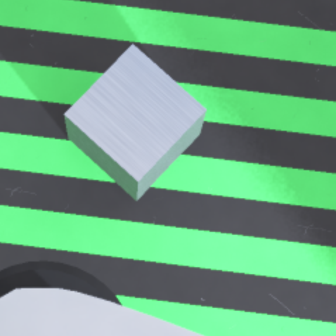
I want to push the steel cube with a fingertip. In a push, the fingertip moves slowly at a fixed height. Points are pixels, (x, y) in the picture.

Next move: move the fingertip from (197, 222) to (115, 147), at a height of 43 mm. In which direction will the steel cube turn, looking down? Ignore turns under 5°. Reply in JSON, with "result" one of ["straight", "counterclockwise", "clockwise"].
{"result": "clockwise"}
